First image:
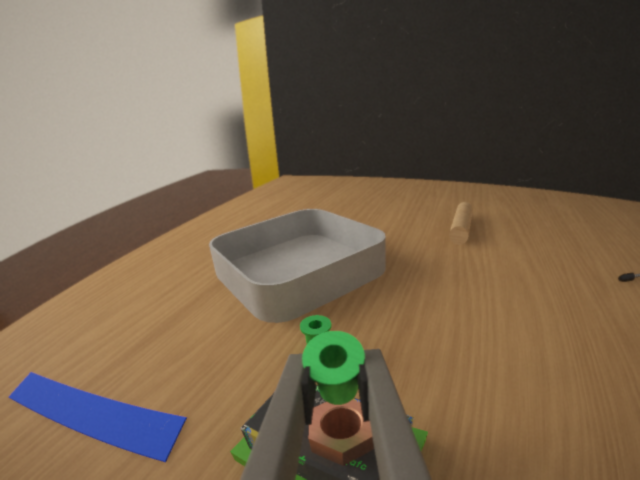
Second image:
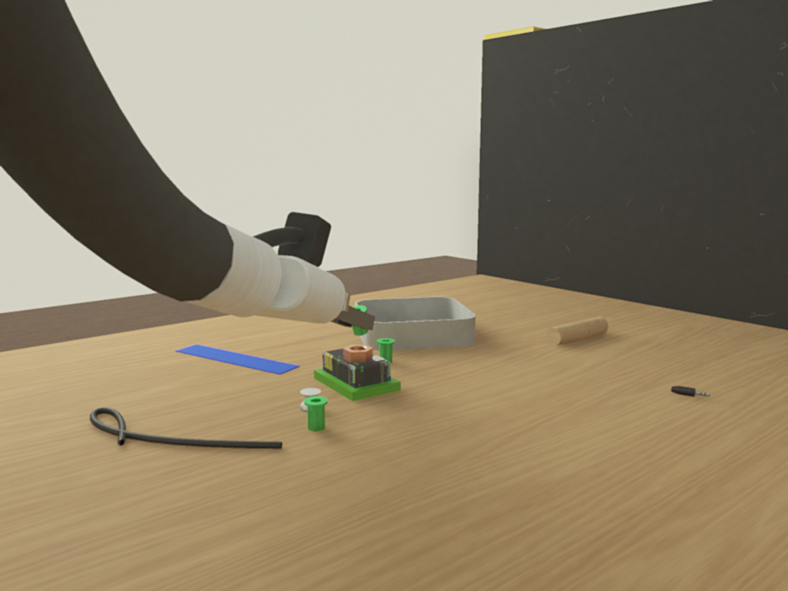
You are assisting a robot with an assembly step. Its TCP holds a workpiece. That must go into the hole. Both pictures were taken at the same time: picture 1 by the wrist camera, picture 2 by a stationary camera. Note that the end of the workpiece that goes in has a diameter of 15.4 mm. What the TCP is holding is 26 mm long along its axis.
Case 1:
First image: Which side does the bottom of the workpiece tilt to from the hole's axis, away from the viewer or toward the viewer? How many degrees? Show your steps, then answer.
Bottom at (338, 387)
20 mm back along its center line: (334, 364)
If it were straight, that would be at (335, 351)
The difference has a component of 11.2 px toward the viewer
At about 1.92 px/mm, that's 11.2 / 1.92 = 5.8 mm
Its top leans asin(5.8 / 20) = 17° that way, so its bottom points away from the viewer
Answer: Away, 17 deg
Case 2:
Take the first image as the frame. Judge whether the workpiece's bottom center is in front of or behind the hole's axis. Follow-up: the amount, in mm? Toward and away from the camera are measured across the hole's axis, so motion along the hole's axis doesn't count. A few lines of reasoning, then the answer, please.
The first image: bottom at (338, 387), hole at (341, 422)
The second image: bottom at (360, 332), hole at (358, 348)
Let g be the gap along the axis, d the offset away from the first image's camera, and s the offset to the right in the first image
s ≈ 0.0 mm
In the first image it looks 14.2 mm out along the axis: 0.58 g + 0.82 d = 14.2
In the second image it looks 16.5 mm out along the axis: 0.96 g + 0.25 d - 0.13 s = 16.5
Solving: g = 15.5 mm, d = 6.3 mm
Answer: Behind, 6.3 mm
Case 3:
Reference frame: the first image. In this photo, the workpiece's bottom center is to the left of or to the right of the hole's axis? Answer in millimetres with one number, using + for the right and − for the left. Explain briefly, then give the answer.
Bottom at (338, 387), hole at (341, 422)
Gap along the axis ≈ 15.5 mm
Pushed straight in, it lands at (340, 410)
Its miss has a component of 0.0 px to the left
Scale that way ≈ 2.4 px/mm
Offset = 0.0 / 2.4 = 0.0 mm
Answer: 0.0
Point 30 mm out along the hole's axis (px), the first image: (337, 374)
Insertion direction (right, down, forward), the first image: [0.08, 0.91, 0.40]
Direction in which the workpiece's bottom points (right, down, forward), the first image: [0.11, 0.76, 0.65]
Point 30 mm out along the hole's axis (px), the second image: (357, 319)
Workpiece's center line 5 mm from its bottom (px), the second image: (359, 327)
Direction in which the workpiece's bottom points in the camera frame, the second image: [0.16, 0.89, 0.44]
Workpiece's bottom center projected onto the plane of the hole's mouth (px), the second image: (361, 346)
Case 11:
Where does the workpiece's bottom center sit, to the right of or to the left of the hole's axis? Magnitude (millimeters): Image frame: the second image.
Right, 3.0 mm
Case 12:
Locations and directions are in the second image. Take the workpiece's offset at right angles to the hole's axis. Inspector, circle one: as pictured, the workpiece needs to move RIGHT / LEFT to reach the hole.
Left
